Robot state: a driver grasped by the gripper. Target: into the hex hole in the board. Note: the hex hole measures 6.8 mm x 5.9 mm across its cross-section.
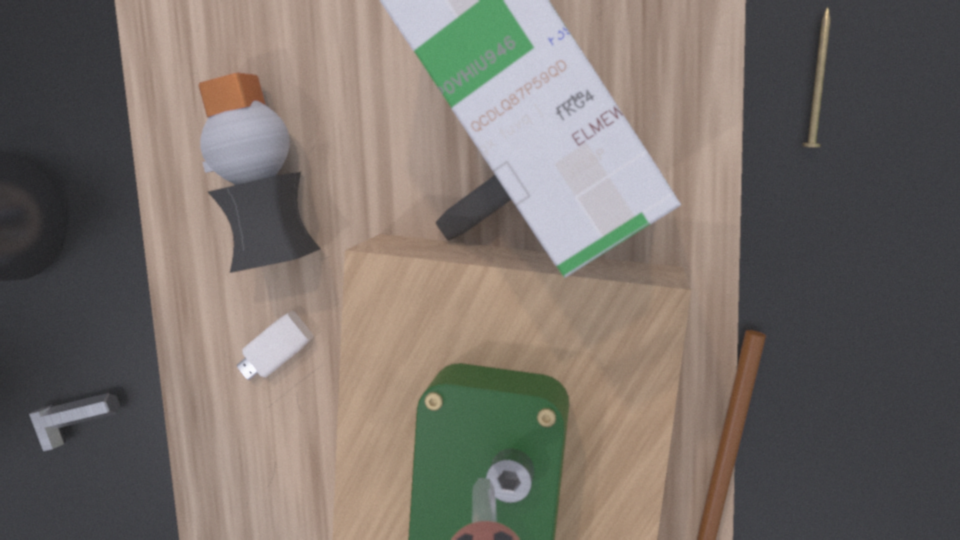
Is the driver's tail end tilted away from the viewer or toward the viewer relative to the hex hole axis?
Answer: Toward
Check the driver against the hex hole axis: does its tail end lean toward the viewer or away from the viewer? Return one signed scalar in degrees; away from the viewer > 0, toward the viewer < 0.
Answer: -12.2
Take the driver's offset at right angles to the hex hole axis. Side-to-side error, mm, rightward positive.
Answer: -6.1 mm
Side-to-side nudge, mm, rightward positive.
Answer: 6.1 mm
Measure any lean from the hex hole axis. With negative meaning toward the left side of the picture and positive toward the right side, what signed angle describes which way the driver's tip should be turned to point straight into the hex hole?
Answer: +7.3°
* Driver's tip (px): x=483, y=487
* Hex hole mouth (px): x=508, y=481
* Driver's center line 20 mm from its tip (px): x=484, y=511
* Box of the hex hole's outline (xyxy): [497, 471, 519, 491]
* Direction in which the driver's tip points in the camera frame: [-0.01, -0.03, 1.00]
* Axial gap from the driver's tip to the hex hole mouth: 7.2 mm
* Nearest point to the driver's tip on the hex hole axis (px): x=504, y=493
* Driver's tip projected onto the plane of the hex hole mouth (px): x=488, y=475
